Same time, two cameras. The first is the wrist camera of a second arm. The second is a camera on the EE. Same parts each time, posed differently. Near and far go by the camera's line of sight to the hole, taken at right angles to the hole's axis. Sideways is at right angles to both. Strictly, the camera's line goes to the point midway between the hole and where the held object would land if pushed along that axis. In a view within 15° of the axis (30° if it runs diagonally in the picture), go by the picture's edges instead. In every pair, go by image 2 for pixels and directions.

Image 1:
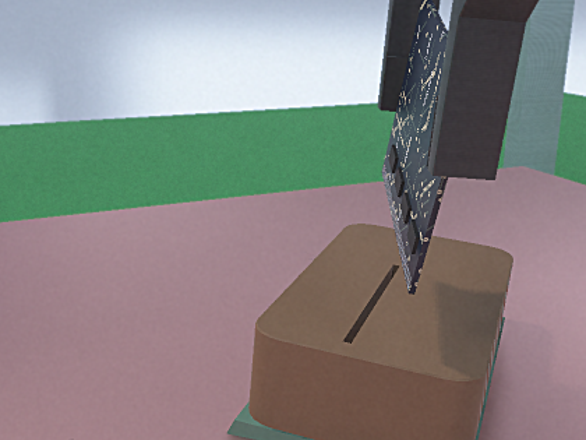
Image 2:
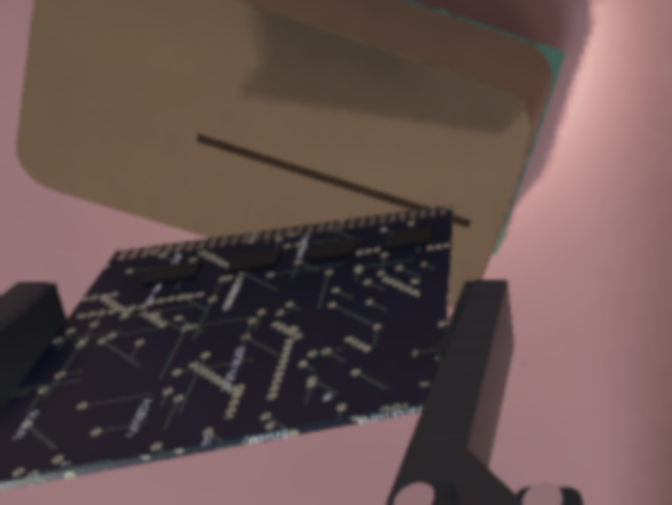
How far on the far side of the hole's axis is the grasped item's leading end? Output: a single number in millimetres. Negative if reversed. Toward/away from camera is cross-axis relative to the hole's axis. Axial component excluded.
-3.2

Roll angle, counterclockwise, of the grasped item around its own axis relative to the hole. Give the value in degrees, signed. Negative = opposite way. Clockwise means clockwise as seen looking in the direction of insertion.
21

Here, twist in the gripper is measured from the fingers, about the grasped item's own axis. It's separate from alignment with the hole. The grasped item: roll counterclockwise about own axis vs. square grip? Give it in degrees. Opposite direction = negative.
0

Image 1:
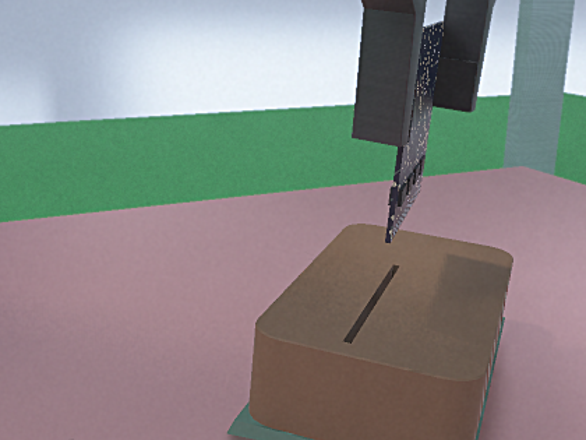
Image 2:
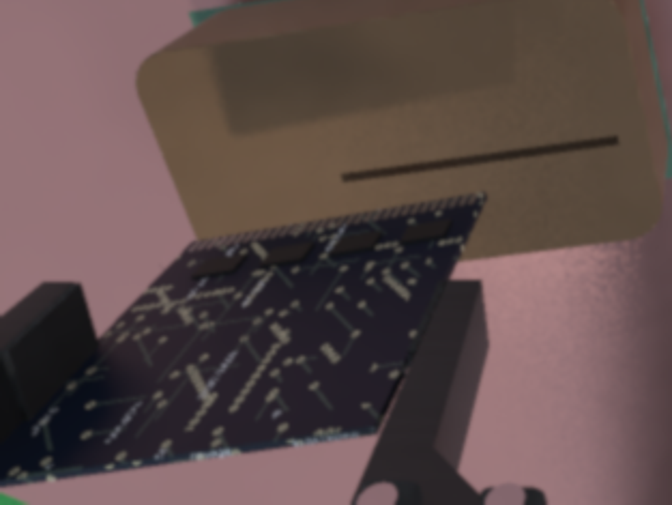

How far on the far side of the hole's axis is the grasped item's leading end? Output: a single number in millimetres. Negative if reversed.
14.8

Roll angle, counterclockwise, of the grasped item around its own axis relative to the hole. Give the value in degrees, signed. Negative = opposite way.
3

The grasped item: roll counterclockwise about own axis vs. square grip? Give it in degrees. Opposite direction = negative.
11

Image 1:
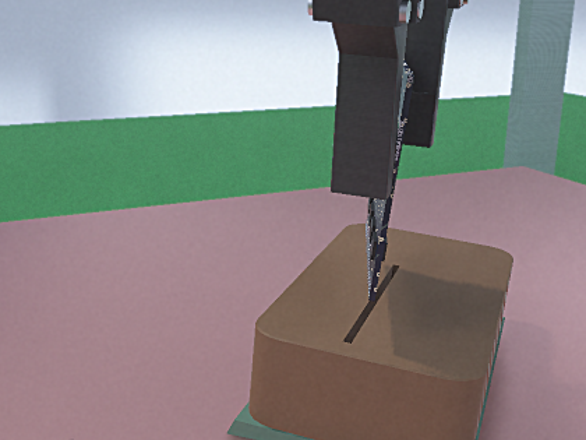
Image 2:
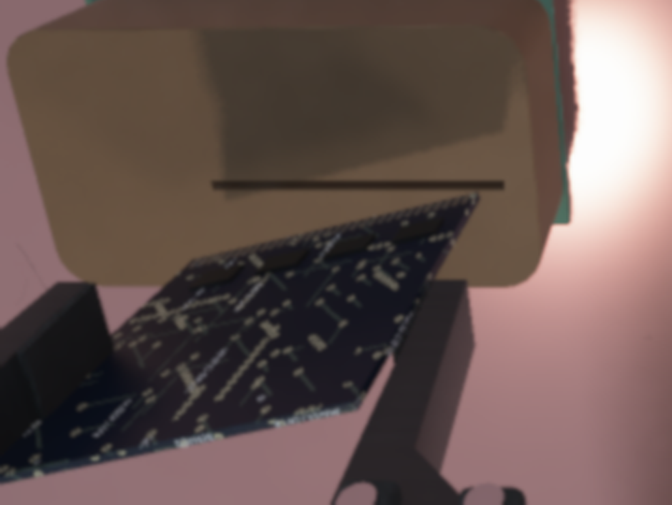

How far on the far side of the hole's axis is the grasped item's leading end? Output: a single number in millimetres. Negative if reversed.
2.7

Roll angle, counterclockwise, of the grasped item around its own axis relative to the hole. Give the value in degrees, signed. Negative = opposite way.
14

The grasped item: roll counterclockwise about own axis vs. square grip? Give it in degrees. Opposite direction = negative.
14

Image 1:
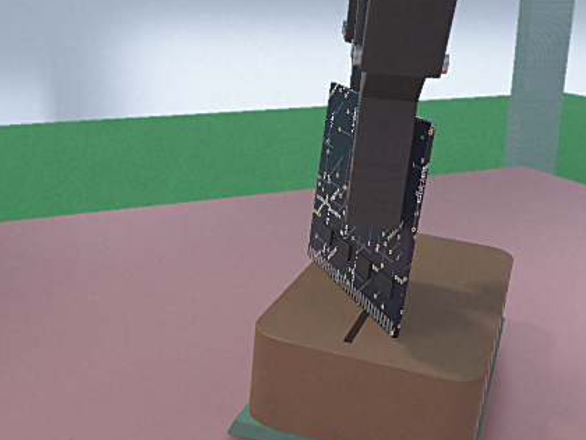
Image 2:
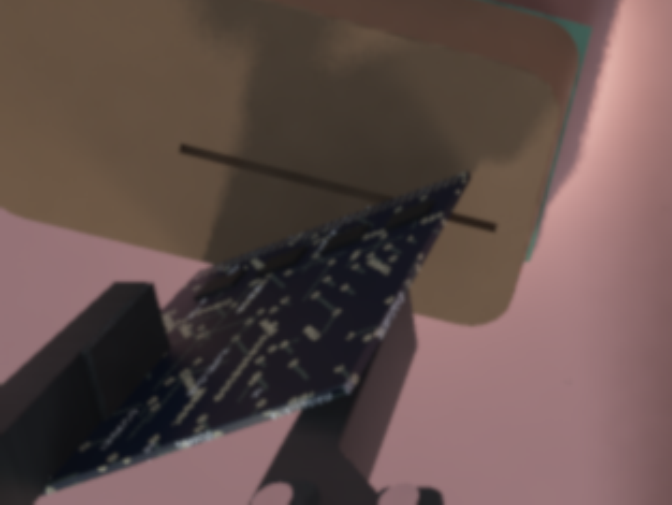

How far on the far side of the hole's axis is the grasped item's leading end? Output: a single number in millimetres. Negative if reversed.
8.0

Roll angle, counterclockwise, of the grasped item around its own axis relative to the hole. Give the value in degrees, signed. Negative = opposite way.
39

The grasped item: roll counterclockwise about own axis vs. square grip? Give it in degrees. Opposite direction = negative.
21
